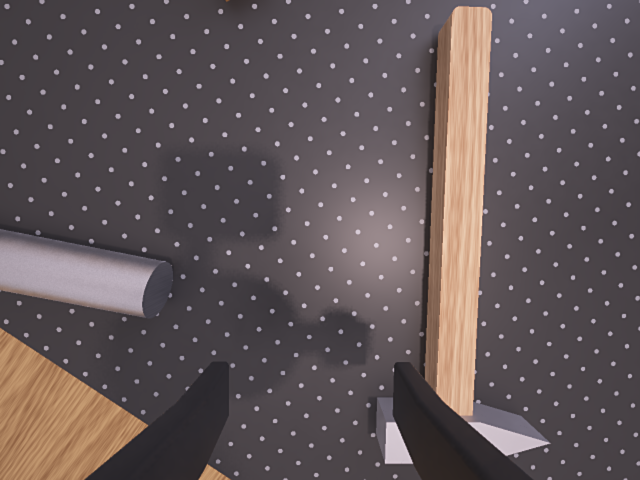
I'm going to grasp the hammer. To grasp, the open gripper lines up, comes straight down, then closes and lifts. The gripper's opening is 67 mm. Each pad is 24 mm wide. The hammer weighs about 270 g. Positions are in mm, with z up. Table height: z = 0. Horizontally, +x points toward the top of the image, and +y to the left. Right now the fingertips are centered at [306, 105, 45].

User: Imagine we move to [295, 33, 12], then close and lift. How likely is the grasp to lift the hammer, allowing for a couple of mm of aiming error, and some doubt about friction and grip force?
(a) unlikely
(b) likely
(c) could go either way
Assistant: b
